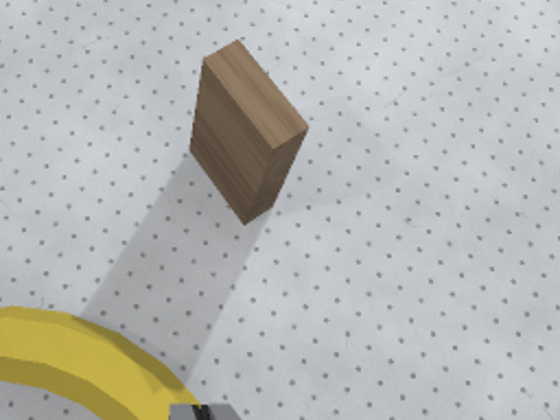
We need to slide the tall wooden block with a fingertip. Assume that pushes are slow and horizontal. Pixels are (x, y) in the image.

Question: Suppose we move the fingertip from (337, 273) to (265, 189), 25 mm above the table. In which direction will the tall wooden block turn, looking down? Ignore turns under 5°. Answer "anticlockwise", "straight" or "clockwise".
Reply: straight
